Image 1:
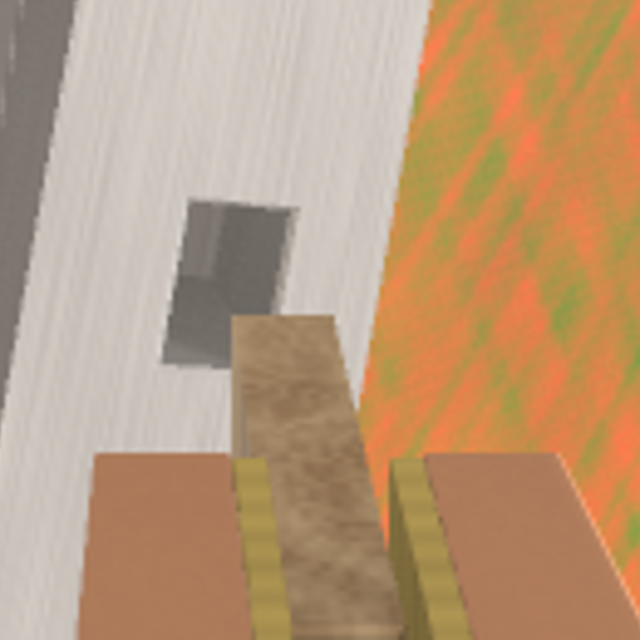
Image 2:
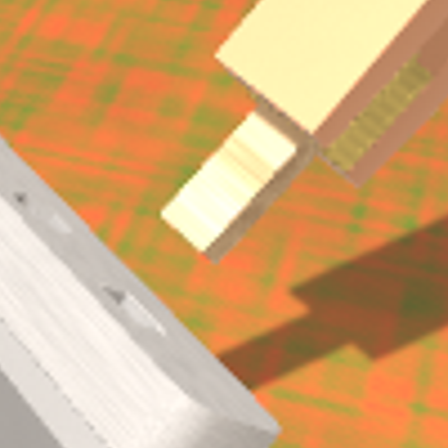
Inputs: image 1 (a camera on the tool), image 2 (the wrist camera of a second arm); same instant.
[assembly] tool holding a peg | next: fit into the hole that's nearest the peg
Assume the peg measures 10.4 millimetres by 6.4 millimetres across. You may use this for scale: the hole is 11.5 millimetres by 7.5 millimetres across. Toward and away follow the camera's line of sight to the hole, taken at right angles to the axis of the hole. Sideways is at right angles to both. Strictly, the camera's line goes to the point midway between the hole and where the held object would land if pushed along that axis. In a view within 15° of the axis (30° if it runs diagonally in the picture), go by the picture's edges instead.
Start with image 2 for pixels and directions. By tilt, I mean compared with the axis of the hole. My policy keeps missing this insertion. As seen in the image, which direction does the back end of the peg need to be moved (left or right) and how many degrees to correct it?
Left, 7.0 degrees
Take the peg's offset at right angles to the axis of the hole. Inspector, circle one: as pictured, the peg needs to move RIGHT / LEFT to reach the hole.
Left
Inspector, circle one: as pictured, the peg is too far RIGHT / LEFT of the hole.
Right
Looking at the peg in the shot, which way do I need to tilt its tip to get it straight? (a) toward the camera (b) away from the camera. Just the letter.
b
